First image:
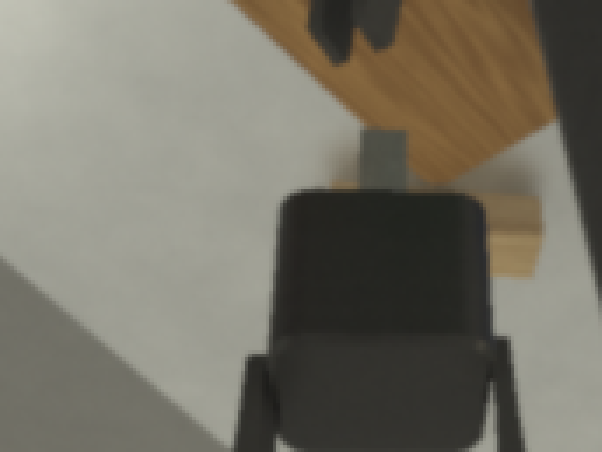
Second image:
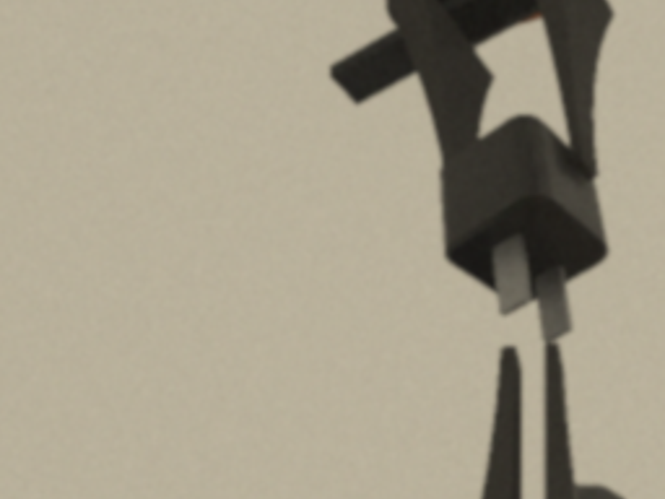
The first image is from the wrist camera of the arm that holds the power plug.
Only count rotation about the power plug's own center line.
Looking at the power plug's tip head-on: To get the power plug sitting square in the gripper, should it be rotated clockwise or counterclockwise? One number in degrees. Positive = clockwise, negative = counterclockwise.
+8.3

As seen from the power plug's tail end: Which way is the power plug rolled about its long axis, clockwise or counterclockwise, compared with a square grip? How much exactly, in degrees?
8.3 degrees clockwise
